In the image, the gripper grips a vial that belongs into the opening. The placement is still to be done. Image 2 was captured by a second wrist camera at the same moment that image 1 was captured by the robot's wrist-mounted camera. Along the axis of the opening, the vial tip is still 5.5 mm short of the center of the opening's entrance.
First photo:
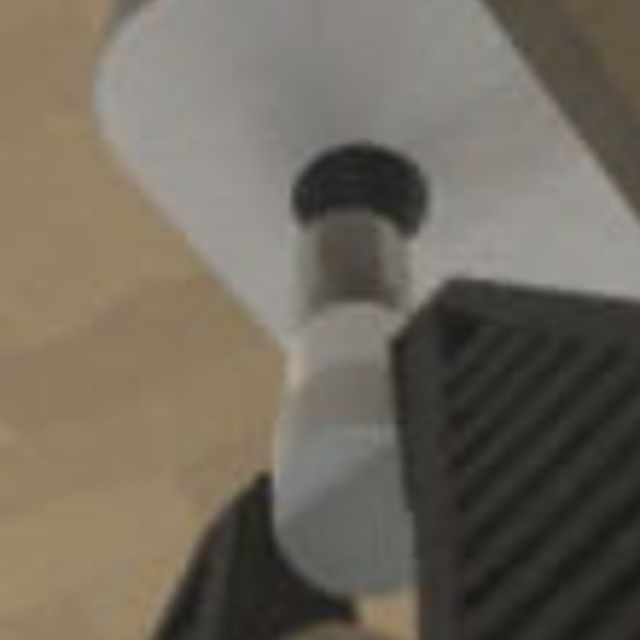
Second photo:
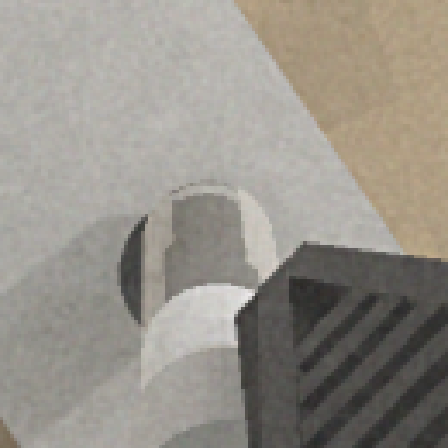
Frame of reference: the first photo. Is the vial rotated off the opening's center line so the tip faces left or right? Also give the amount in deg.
Left, 1°
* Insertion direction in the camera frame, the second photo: [-0.07, 0.06, 1.00]
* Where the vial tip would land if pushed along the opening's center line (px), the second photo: (205, 241)
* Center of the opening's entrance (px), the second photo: (194, 273)
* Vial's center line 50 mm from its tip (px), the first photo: (368, 508)
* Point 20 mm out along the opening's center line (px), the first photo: (365, 352)
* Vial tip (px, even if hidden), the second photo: (207, 239)
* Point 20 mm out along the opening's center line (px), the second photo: (201, 268)
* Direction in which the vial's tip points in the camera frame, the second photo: [-0.07, -0.28, 0.96]
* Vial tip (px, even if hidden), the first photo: (350, 263)
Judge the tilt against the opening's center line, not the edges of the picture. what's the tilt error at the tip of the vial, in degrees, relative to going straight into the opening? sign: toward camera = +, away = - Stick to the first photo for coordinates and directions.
-20°
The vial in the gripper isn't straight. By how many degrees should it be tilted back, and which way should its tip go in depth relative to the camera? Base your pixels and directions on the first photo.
20°, tip toward the camera
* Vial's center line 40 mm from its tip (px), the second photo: (225, 444)
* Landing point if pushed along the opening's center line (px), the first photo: (349, 224)
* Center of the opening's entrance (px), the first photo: (360, 200)
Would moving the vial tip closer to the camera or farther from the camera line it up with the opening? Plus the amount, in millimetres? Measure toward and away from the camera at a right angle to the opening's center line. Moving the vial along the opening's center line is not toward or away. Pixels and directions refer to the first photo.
Closer, 2.4 mm
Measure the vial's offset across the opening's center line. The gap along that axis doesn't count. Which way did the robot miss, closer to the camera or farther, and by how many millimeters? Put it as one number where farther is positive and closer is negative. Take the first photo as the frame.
+2.4 mm
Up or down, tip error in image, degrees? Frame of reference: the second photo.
Up 20°
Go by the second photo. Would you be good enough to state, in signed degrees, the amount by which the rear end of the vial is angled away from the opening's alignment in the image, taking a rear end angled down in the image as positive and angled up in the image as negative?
+20°
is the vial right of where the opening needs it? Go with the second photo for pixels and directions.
yes
